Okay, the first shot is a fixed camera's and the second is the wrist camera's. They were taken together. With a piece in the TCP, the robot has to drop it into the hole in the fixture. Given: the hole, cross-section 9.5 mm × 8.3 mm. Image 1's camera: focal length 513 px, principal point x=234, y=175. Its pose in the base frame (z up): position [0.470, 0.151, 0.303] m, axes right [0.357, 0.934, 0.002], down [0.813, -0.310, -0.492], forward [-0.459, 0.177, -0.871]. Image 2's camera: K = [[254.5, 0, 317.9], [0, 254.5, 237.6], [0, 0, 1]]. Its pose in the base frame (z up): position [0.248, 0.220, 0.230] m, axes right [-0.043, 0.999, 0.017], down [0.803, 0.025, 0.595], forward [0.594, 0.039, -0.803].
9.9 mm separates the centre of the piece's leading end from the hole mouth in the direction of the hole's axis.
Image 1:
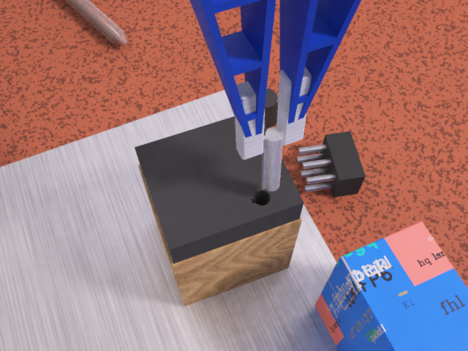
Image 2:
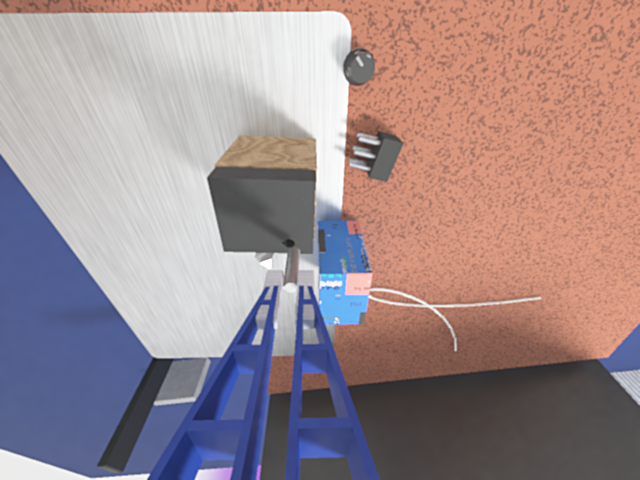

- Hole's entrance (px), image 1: x=261, y=197
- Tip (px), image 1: x=271, y=184
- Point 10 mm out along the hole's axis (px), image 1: x=262, y=188
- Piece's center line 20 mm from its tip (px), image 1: x=273, y=160
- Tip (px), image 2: x=294, y=251
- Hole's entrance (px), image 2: x=289, y=243
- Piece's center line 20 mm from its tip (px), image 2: x=293, y=268
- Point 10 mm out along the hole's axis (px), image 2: x=288, y=252
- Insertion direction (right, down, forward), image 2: [-0.02, -0.60, 0.80]
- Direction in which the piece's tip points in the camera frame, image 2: [-0.02, -0.52, 0.85]
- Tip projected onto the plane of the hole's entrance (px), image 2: x=295, y=243
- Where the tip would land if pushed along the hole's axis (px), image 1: x=270, y=193
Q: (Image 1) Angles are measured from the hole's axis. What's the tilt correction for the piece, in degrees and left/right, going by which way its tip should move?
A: 2° left
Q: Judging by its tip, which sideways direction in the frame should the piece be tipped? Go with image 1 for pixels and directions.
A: Left
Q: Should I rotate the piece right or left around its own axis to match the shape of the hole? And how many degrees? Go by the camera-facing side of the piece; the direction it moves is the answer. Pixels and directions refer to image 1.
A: 2° left
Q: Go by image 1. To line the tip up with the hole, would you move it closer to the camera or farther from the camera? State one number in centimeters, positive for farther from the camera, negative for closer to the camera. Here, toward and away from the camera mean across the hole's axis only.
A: -0.28
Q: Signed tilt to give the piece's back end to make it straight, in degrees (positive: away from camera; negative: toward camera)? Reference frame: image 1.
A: -5°
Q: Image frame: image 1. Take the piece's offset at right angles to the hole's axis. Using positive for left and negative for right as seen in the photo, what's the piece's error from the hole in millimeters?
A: -3.9 mm
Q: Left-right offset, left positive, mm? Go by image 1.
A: -3.9 mm
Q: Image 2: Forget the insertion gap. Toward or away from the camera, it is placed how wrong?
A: Too much toward the camera
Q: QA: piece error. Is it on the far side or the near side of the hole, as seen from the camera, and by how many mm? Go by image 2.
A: Near side, 1.0 mm
